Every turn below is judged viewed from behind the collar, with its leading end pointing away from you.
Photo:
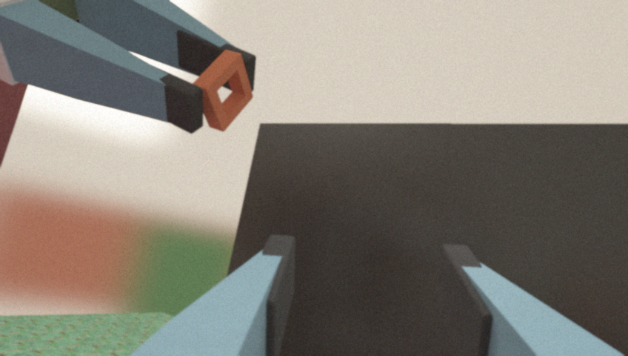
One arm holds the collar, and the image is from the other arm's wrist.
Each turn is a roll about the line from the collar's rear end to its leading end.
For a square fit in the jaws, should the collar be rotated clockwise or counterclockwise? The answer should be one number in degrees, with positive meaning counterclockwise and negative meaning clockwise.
15
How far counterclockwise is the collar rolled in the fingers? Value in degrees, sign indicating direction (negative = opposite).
-15
